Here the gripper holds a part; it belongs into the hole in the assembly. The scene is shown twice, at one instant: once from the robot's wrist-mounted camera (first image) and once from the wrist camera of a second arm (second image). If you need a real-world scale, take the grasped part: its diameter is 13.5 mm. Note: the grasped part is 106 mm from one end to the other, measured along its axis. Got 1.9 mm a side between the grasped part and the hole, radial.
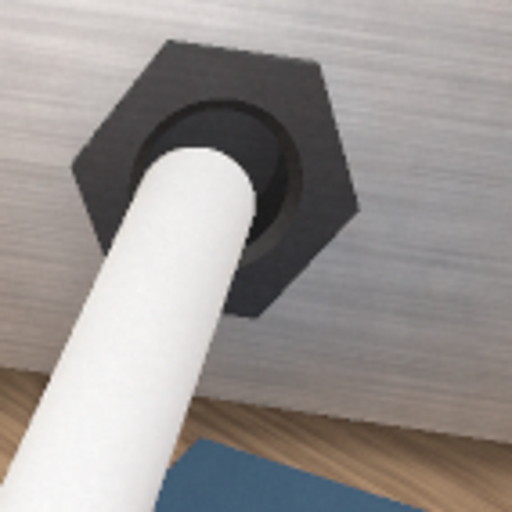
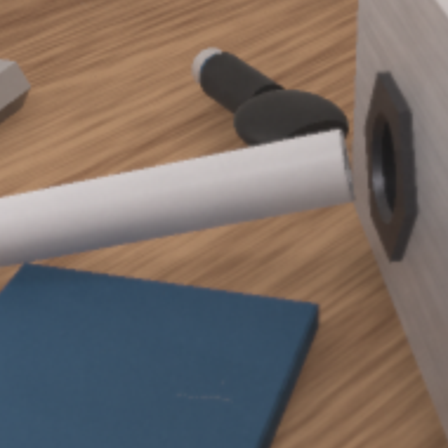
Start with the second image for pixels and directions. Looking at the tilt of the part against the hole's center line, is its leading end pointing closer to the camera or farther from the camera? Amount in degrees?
15° closer
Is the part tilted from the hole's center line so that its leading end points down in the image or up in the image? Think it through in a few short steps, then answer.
Leading end at (347,165)
50 mm back along its center line: (92,215)
If it were straight, that would be at (76,186)
The difference has a component of 30.5 px down in the image
At about 5.31 px/mm, that's 30.5 / 5.31 = 5.7 mm
Its tail end leans asin(5.7 / 50) = 7° that way, so its leading end points up in the image
=> Up
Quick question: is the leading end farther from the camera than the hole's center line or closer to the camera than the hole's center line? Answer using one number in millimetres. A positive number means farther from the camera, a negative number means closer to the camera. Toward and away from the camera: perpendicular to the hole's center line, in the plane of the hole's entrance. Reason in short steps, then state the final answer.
The second image: leading end at (347,165), hole at (383,167)
The first image: leading end at (195,203), hole at (214,188)
Let g be the gap along the axis, d the offset away from the second image's camera, and s the offset downward in the second image
s ≈ -0.9 mm
In the second image it looks 6.5 mm out along the axis: 0.98 g + 0.21 d = 6.5
In the first image it looks -2.3 mm across the axis (right is positive): -0.99 d + 0.14 s = -2.3
Solving: g = 6.2 mm, d = 2.2 mm
=> 2.2
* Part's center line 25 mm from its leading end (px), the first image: (149,319)
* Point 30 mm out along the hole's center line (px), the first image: (225,274)
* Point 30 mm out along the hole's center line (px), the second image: (219,180)
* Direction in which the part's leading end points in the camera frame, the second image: [0.95, -0.16, -0.25]
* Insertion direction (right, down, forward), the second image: [1.00, -0.08, 0.02]
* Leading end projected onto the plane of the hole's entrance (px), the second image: (380,163)
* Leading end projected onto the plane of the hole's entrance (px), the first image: (194,187)
